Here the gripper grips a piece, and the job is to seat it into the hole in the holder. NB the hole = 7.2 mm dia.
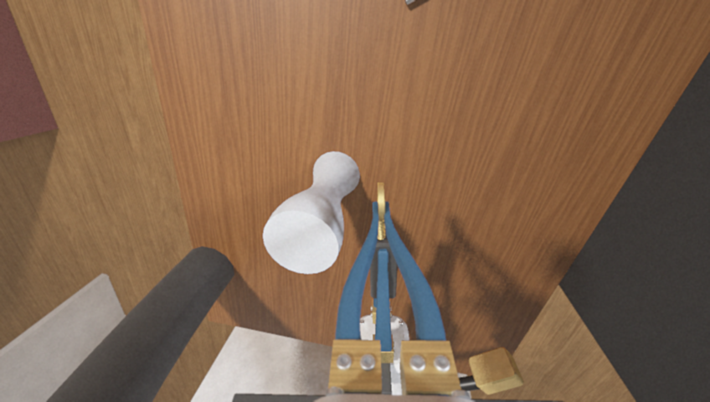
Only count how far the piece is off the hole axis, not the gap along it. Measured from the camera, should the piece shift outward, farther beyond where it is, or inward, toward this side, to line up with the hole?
Outward
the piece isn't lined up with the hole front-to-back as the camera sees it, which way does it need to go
back, away from the camera
